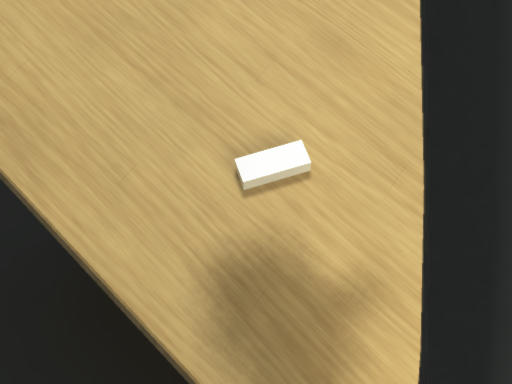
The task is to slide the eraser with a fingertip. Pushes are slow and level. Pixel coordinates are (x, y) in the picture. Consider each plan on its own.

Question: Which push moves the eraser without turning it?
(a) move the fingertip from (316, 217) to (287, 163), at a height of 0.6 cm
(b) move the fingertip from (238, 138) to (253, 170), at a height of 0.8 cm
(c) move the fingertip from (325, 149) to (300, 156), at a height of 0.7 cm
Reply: (c)

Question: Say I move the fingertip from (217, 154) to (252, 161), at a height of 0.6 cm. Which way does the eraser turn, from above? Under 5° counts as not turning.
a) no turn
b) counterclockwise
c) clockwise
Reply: b

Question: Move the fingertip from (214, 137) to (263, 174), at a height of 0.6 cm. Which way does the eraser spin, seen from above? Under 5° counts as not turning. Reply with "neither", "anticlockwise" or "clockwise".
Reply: anticlockwise

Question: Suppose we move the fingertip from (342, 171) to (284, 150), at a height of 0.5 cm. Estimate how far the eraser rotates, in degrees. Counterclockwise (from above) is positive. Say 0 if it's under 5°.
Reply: 29
